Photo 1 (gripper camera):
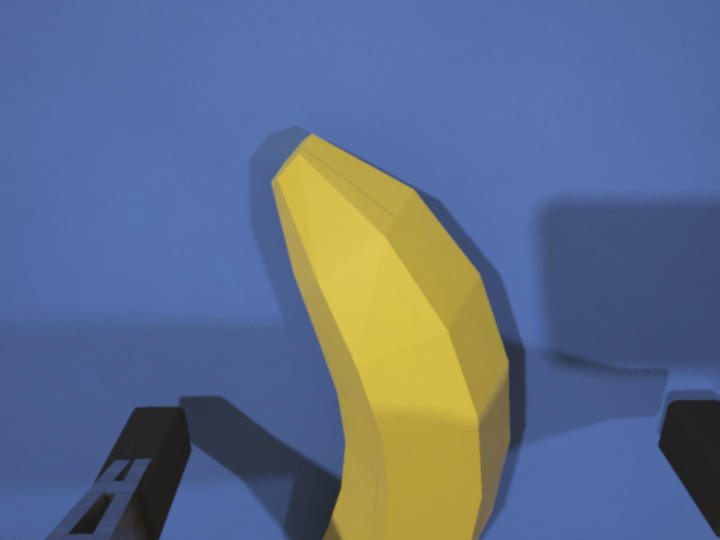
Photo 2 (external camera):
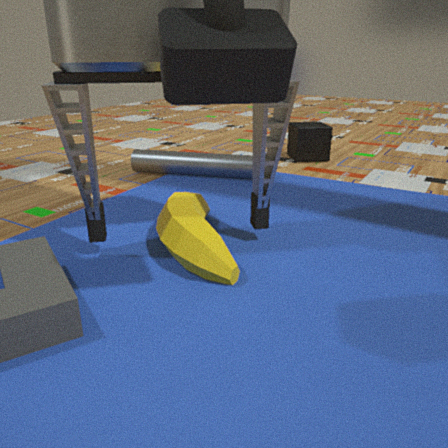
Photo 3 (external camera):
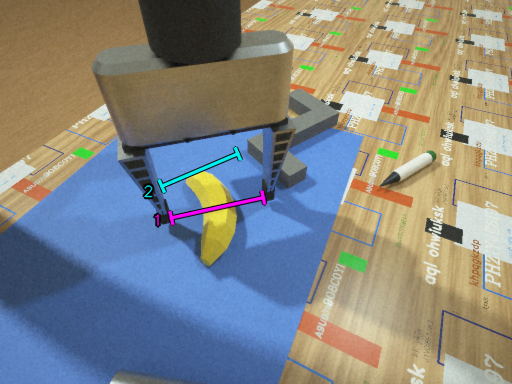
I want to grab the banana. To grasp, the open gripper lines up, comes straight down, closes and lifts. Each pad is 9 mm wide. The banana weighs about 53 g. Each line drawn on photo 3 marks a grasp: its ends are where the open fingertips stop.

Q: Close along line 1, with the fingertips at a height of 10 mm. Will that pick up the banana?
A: Yes
